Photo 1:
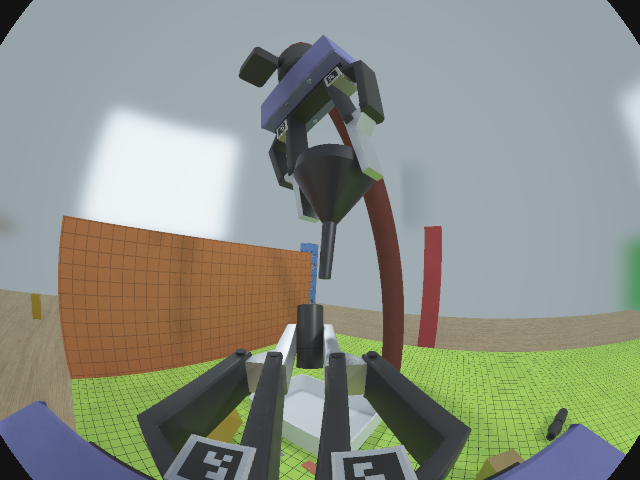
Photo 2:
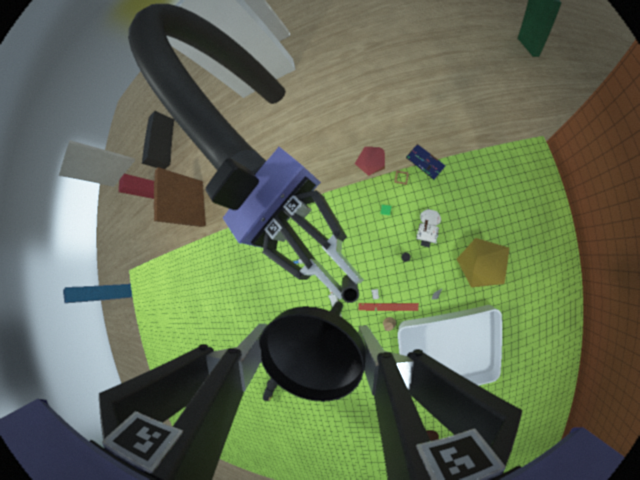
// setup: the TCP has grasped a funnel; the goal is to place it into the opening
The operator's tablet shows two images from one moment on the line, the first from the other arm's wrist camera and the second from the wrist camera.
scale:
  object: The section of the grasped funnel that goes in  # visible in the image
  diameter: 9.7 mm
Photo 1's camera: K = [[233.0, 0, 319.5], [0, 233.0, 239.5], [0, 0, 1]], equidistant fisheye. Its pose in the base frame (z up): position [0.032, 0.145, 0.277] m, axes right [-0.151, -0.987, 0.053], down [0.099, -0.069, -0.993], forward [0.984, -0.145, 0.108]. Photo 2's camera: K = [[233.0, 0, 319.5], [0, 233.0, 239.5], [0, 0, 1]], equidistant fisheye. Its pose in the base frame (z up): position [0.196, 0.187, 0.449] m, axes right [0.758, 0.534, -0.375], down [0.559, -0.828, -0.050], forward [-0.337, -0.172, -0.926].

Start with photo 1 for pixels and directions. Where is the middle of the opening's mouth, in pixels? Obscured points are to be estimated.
[310, 305]

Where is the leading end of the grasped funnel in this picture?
[324, 278]

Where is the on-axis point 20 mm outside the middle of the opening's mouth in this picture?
[310, 275]

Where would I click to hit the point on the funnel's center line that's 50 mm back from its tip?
[331, 205]

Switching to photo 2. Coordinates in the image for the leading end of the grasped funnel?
[338, 305]

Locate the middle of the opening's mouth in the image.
[350, 294]

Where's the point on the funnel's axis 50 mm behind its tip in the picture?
[323, 335]

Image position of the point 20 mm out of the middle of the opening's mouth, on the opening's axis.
[350, 303]

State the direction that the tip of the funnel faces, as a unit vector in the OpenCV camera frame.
[0.27, -0.12, 0.96]

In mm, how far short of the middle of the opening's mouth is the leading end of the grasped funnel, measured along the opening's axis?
16.4 mm

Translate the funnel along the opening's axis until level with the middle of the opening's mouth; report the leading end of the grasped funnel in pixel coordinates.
[339, 298]

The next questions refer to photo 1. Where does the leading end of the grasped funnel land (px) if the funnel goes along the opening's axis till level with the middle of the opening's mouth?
[324, 304]

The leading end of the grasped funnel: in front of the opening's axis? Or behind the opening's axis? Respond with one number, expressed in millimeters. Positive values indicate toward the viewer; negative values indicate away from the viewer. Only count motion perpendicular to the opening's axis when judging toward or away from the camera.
5.2

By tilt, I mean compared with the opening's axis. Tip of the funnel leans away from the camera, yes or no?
Yes

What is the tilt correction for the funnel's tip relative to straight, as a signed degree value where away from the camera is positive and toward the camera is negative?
-8°

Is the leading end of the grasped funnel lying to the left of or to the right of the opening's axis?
right

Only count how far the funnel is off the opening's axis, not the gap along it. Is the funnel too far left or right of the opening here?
right
